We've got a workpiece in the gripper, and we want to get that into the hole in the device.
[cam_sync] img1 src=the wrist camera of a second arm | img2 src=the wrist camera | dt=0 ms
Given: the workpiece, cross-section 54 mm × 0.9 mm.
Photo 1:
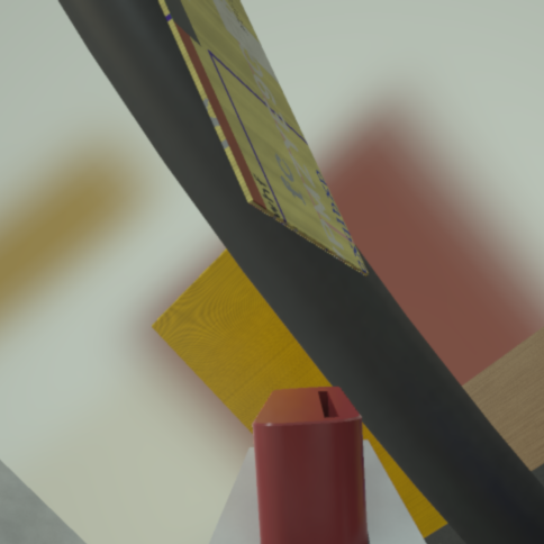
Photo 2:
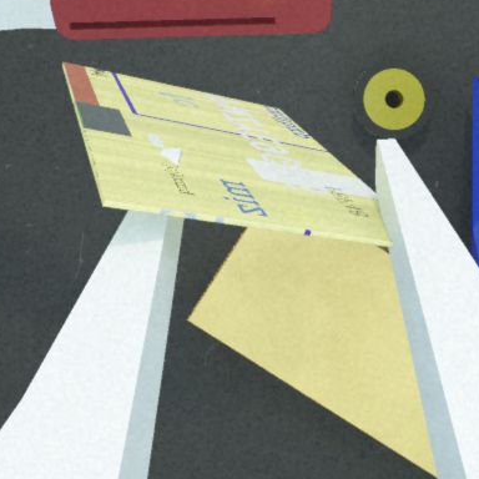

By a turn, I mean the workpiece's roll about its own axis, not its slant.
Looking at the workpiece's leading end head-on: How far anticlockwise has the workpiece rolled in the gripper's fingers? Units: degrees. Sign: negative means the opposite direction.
+19
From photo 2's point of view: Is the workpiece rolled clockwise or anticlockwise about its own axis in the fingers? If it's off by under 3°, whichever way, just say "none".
clockwise
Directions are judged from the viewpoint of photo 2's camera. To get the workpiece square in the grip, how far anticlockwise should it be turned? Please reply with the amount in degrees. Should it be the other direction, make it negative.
+19
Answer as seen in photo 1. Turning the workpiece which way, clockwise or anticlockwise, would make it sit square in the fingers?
clockwise
